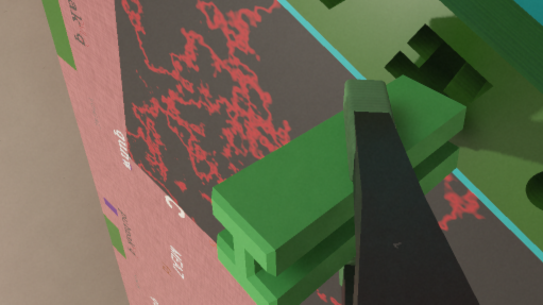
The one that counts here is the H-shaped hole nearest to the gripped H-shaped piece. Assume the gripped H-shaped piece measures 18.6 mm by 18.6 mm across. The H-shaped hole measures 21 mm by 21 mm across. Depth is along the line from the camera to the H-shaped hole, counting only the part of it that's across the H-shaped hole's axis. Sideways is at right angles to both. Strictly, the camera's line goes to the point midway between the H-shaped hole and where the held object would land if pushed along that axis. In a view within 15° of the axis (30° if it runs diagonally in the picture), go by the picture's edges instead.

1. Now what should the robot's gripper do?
Swing the gripped H-shaped piece's back end 11.4 degrees right and 2.2 degrees away from the camera, pivoting on its leading end. Twist it 33.0 degrees clockwise, as seen from its back end. Shift the gripped H-shaped piece 6.0 mm left and 10.0 mm towards the camera. Then guide it straight in.
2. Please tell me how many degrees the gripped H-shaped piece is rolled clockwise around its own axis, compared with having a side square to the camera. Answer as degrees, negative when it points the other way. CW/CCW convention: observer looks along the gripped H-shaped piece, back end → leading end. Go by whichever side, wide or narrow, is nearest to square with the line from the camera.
-34.7
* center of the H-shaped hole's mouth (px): (434, 76)
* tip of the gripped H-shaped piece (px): (431, 118)
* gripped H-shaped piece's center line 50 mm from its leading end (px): (279, 228)
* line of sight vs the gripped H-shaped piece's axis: 46.2 degrees
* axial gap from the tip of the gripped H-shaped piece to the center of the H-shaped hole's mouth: 2.5 mm
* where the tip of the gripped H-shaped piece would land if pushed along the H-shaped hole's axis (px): (436, 113)
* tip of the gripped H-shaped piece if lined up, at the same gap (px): (429, 81)
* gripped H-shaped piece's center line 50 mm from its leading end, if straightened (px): (311, 274)
